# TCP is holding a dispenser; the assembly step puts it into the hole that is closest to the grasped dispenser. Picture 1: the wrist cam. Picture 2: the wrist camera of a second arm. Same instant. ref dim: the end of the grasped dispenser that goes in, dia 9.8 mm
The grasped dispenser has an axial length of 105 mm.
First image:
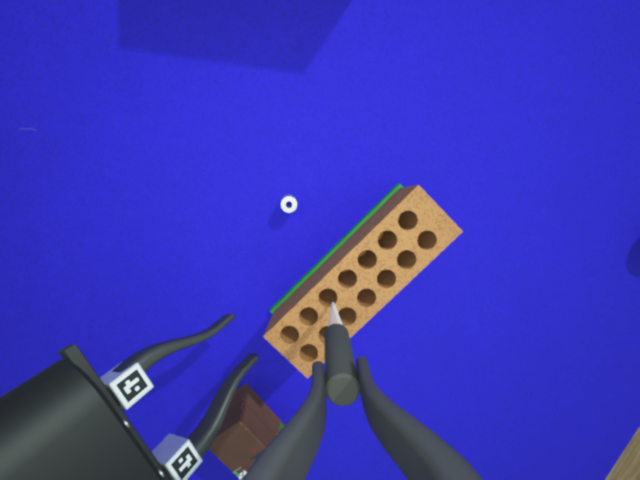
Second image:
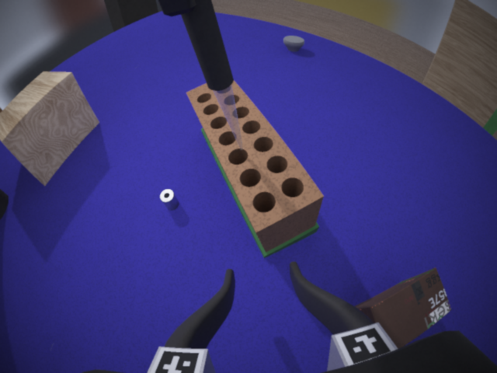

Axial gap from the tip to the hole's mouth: 4.9 mm
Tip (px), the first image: [332, 303]
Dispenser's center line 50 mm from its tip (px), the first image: [336, 332]
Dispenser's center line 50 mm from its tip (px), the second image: [222, 87]
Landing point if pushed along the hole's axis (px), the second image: [243, 153]
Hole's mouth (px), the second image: [238, 156]
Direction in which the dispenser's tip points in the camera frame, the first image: [0.00, -0.12, 0.99]
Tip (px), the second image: [241, 148]
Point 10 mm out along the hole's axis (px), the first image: [328, 302]
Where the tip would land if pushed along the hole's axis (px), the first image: [332, 301]
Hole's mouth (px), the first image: [327, 297]
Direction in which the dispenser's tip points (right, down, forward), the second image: [0.17, 0.47, 0.87]
